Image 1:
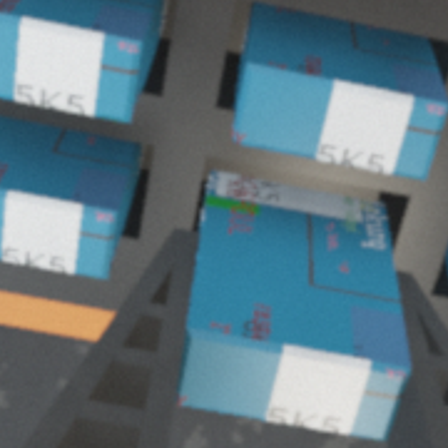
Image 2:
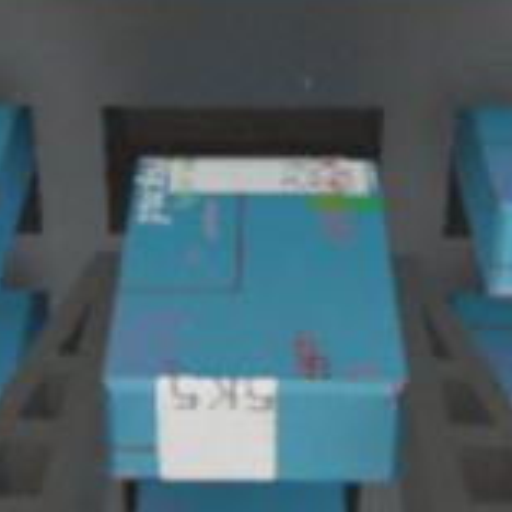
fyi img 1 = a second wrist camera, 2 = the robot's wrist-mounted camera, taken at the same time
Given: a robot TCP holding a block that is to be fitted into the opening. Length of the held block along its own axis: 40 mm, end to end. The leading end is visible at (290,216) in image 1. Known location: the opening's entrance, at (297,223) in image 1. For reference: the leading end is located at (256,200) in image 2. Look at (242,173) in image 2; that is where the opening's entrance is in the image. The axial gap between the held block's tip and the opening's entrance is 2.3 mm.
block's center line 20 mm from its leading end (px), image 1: (289,292)
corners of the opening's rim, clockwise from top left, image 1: (205,155), (411,195), (383,286), (188,249)
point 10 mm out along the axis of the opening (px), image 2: (240,219)
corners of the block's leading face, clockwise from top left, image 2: (147,163), (366,164), (362,237), (150,236)
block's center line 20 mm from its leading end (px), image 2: (255,303)
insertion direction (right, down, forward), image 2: [0.04, -0.54, 0.84]
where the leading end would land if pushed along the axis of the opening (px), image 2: (256,190)
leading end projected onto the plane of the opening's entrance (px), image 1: (290,208)
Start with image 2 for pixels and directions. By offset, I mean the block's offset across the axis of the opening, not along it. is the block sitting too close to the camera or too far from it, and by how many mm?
too far from the camera, 2 mm
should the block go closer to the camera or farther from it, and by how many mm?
closer to the camera, 2 mm
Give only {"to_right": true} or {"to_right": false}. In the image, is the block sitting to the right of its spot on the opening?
{"to_right": true}
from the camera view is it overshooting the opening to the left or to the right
to the right
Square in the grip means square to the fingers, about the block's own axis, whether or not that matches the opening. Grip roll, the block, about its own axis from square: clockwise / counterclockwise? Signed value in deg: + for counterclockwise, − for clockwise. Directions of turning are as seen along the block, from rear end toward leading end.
0
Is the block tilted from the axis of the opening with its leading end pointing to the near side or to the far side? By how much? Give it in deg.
0°
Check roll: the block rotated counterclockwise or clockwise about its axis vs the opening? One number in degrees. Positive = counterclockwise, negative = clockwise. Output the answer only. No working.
0
